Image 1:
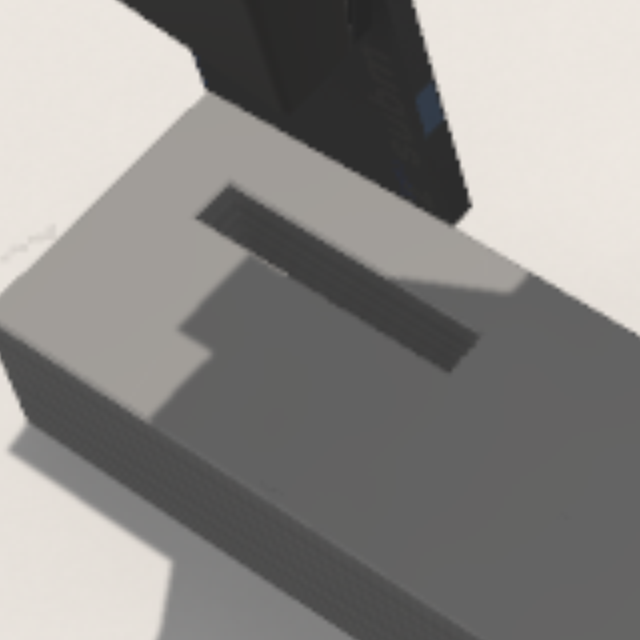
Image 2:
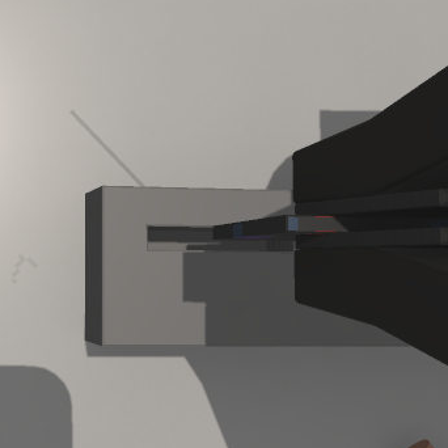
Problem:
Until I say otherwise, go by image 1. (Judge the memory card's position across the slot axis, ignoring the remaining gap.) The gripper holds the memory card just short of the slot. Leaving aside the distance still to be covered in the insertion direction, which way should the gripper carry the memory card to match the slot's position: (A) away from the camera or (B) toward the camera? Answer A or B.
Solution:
A
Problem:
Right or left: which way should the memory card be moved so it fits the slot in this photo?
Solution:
left
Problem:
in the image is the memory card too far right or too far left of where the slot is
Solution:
too far right
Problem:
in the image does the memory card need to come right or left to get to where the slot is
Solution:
left
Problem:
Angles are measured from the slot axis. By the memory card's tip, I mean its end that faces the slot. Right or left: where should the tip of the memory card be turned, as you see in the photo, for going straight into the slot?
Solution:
left
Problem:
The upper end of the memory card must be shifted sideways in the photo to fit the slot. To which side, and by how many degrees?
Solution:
Right, 2°
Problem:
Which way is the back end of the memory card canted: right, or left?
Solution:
It's canted left.
